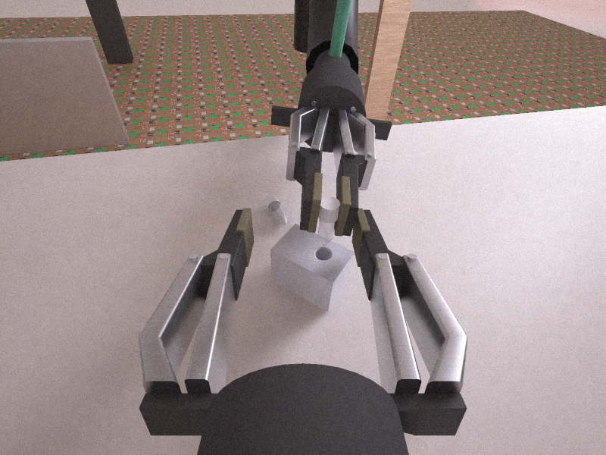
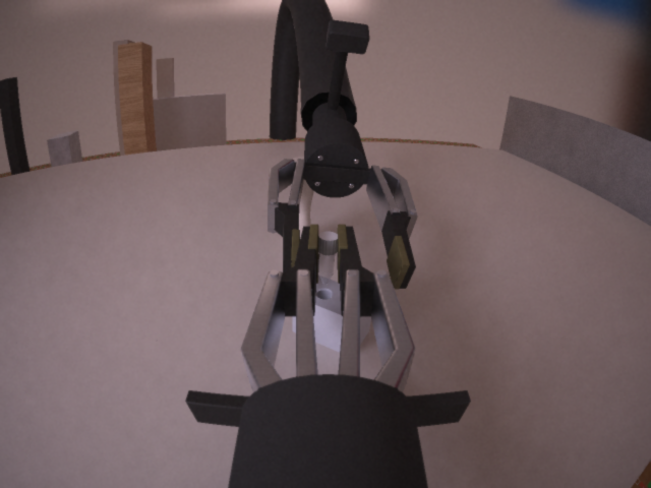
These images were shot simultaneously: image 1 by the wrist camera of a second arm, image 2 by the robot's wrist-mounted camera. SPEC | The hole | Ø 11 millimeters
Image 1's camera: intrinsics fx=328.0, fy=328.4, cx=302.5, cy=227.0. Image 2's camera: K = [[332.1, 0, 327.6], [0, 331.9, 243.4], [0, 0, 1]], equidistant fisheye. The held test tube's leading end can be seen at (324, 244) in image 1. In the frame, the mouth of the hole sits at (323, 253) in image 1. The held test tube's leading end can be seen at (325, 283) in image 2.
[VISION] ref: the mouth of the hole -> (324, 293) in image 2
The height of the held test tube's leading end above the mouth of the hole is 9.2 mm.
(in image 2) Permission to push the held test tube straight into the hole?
Yes. It's lined up and straight, so slide it straight in.
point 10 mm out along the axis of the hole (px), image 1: (324, 244)
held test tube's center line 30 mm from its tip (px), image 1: (328, 212)
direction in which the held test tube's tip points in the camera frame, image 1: [-0.04, 0.71, 0.71]
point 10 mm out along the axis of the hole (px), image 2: (325, 282)
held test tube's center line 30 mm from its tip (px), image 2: (327, 246)
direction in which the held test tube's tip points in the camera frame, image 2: [-0.07, 0.87, 0.49]
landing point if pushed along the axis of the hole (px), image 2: (324, 293)
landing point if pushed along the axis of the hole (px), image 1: (323, 253)
